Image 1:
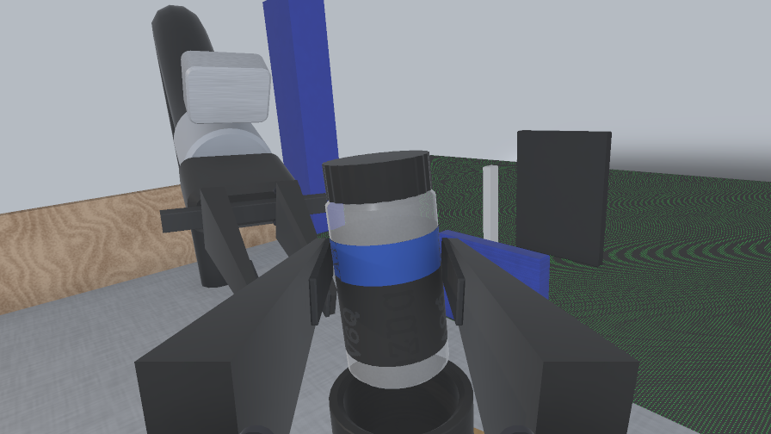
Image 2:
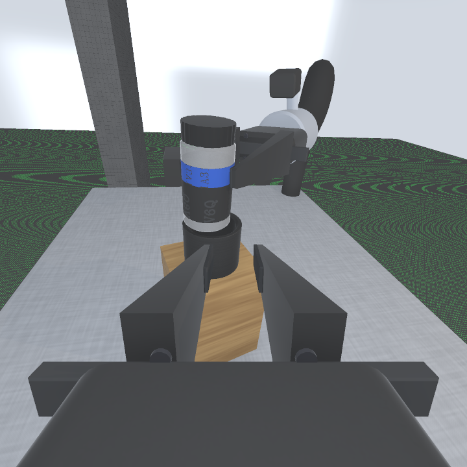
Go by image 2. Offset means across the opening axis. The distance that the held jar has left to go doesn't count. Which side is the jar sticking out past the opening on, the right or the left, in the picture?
left
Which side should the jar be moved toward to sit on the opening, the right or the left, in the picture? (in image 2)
right
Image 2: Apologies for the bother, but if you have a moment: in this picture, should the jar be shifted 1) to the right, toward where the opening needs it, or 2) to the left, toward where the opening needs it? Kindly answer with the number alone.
1
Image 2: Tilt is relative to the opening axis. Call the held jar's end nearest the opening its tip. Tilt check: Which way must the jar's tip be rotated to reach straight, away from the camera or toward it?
The tip must be rotated 3° toward the camera.
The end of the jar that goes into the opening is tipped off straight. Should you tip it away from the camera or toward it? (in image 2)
toward
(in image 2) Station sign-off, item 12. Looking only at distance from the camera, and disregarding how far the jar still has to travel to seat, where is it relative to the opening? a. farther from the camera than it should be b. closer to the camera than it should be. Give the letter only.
b
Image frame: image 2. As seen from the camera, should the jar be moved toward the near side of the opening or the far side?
far
